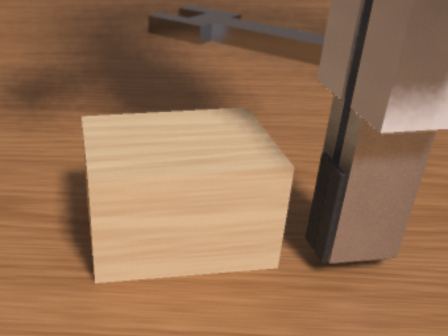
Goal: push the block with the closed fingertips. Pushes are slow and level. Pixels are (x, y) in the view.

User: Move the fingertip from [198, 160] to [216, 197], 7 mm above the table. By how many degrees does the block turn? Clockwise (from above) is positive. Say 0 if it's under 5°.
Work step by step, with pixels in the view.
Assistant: In the view, it goes mostly down.
The center of mass is at [176, 189]. Projected to the push's height, it's at [175, 216].
The push's line passes right of the center of mass.
Pushing down, right of the center of mass, turns it clockwise.
Answer: 13
